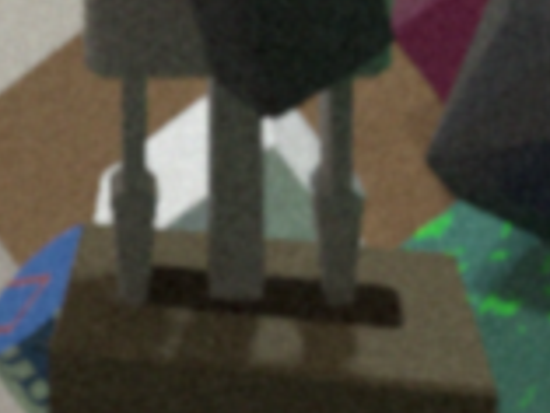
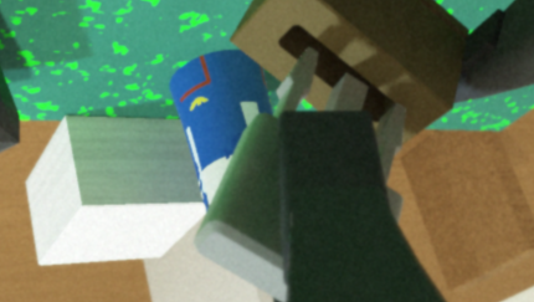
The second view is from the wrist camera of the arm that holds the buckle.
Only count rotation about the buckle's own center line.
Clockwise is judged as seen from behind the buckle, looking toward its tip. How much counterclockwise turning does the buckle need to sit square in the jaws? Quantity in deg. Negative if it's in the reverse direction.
+28

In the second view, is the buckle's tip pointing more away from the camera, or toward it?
Away

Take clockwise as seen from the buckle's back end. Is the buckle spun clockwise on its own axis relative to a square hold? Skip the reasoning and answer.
Yes

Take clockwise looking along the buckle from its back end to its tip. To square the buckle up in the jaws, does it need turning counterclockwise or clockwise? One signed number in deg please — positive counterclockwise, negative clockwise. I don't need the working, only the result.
+28
